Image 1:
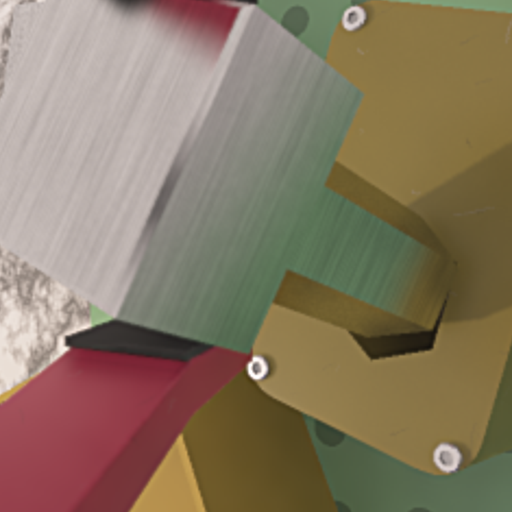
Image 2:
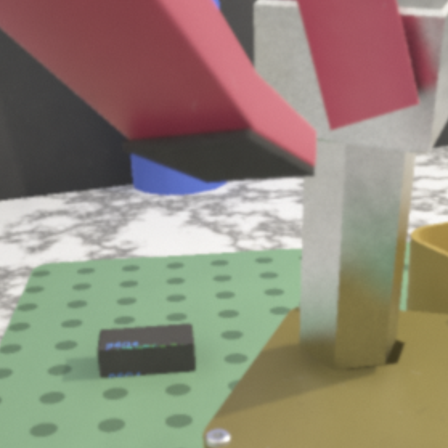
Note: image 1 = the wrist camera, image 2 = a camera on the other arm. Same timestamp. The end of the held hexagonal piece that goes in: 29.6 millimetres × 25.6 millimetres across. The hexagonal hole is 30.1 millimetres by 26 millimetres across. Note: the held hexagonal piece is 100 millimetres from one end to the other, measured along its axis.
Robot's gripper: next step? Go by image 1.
Swing the held hexagonal piece's rear end 11° toward the bottom of the picture, pivoting on its leading end. Turn it 4° anticlockwise, as seen from its rear end. Shift the held hexagonal piece 5 mm toward the bottom of the picture and 3 mm further from the camera. Then push it straight in.
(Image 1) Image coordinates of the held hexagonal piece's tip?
(394, 276)
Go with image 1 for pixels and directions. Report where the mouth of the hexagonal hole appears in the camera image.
(388, 298)
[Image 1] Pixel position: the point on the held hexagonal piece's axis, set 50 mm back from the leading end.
(274, 217)
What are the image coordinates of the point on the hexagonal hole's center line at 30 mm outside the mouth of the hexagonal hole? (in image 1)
(324, 296)
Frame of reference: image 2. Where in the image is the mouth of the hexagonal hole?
(358, 348)
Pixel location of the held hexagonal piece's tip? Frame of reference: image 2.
(348, 341)
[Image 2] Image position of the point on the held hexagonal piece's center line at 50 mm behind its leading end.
(358, 186)
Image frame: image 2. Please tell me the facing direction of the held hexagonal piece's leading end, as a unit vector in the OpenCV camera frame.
[0.04, 0.81, 0.59]
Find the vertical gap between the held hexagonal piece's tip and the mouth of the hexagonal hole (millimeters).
5 mm
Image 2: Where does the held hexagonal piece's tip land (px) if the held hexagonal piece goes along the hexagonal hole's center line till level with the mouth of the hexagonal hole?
(348, 355)
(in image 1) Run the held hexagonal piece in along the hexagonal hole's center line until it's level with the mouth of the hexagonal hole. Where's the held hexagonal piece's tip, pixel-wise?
(403, 277)
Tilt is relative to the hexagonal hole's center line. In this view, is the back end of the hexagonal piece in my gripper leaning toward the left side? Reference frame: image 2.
No
